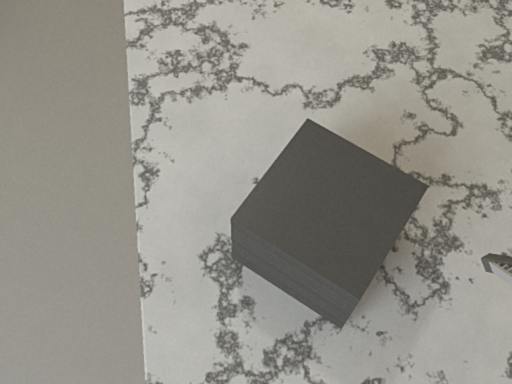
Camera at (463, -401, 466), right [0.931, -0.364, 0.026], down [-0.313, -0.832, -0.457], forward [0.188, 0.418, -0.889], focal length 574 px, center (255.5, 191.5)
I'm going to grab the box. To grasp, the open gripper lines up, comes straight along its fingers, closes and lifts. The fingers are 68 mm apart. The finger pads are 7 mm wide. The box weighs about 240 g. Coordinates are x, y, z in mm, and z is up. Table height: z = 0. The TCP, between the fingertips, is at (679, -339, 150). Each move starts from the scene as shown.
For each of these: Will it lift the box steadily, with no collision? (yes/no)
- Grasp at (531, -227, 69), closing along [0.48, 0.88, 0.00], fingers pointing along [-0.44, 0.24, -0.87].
no
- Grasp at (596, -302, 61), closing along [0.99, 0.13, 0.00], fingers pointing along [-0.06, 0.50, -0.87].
no
